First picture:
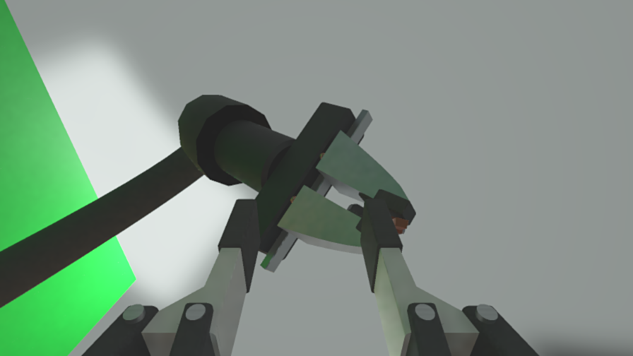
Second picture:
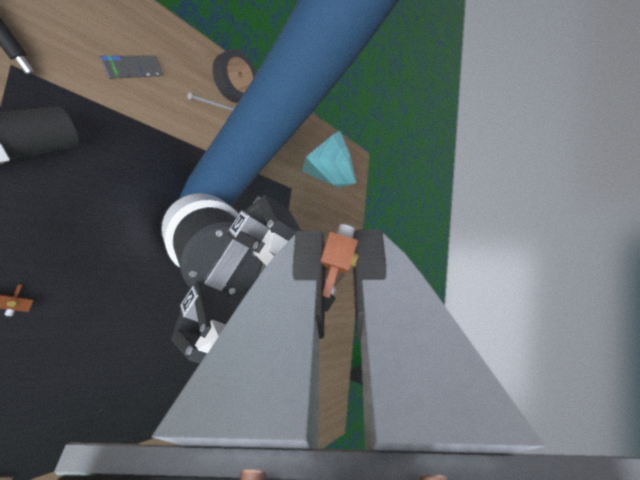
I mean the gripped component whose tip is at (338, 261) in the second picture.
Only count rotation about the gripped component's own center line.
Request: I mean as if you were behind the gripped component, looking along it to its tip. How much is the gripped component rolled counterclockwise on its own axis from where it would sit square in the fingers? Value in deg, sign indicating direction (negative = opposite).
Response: -18
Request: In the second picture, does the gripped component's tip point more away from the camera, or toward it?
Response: away
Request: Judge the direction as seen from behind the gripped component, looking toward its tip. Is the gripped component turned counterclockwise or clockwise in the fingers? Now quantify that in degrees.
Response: clockwise, 18°
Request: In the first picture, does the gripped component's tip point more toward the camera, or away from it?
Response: toward
